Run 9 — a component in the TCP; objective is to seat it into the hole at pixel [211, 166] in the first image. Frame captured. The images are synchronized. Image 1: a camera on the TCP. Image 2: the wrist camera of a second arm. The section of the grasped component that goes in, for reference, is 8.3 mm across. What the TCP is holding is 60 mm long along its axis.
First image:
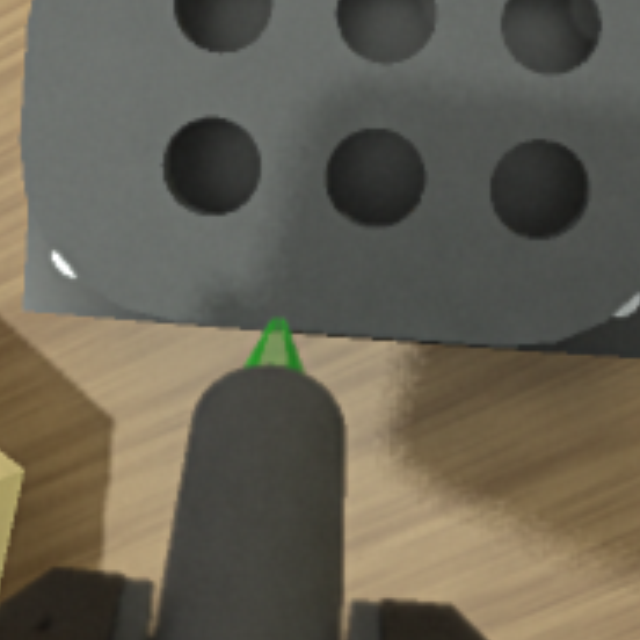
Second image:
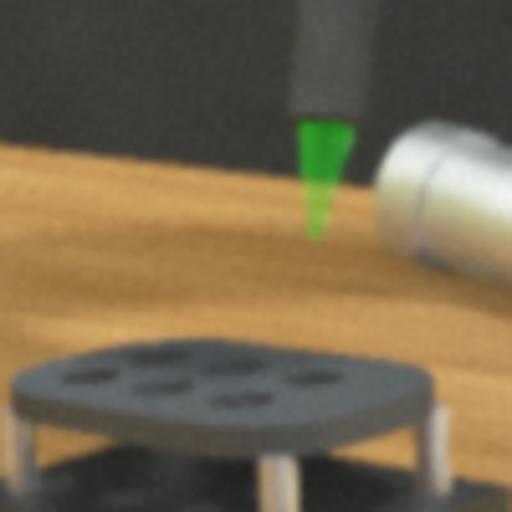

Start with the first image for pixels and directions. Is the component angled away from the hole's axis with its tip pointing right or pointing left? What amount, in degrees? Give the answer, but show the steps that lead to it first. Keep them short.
Tip at [278, 326]
30 mm back along its center line: [260, 512]
If it were straight, that would be at [239, 384]
The difference has a component of 18.8 px right
At about 14.39 px/mm, that's 18.8 / 14.39 = 1.3 mm
Its tail end leans asin(1.3 / 30) = 2° that way, so its tip points left
Final answer: Left, 2 deg
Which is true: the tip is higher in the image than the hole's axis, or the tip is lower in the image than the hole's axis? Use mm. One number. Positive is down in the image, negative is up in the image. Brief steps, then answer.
Tip at [278, 326], hole at [211, 166]
Gap along the axis ≈ 18.4 mm
Pushed straight in, it lands at [295, 301]
Its miss has a component of 133.7 px down in the image
Scale that way ≈ 10.35 px/mm
Offset = 133.7 / 10.35 = 12.9 mm
Final answer: 12.9
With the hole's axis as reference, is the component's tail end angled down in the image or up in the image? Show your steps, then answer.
Tip at [278, 326]
30 mm back along its center line: [260, 512]
If it were straight, that would be at [239, 384]
The difference has a component of 132.5 px down in the image
At about 14.09 px/mm, that's 132.5 / 14.09 = 9.4 mm
Its tail end leans asin(9.4 / 30) = 18° that way, so its tip points up in the image
Final answer: Down
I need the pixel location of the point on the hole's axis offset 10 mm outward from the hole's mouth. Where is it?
[197, 171]
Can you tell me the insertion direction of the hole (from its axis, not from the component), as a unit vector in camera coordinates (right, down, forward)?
[0.11, -0.03, 0.99]
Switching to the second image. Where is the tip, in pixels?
[314, 240]
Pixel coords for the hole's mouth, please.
[312, 378]
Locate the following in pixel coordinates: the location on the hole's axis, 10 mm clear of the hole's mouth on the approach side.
[308, 313]
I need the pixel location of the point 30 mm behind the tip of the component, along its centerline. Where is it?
[334, 48]
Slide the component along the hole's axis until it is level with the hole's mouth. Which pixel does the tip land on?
[321, 356]
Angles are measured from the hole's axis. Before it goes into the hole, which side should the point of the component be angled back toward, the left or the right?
It should be angled back toward the right.
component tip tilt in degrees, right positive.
-9
